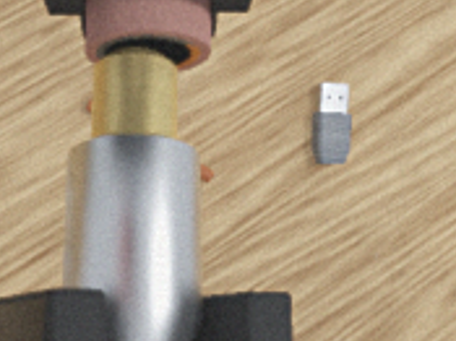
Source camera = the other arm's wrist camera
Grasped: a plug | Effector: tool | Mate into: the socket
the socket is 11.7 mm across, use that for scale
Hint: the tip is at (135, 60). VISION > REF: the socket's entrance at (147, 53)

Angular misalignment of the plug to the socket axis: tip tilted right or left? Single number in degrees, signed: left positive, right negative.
-1

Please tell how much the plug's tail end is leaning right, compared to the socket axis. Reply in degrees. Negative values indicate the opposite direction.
-1

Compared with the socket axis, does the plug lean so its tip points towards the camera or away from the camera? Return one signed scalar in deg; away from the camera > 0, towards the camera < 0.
6

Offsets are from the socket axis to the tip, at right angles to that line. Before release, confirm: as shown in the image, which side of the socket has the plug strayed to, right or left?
Left

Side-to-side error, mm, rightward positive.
-1.7 mm

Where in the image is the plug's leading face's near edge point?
(135, 47)

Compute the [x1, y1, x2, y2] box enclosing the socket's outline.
[104, 37, 191, 68]

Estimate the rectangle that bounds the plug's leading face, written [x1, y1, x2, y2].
[106, 47, 164, 73]

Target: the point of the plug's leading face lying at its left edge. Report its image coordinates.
(105, 60)

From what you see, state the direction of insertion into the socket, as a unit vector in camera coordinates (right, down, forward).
[0.00, -0.97, 0.24]

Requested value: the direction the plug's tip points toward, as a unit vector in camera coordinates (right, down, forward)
[0.01, -0.94, 0.33]

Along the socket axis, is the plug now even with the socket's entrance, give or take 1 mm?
Yes

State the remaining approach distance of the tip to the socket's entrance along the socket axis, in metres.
0.0008 m
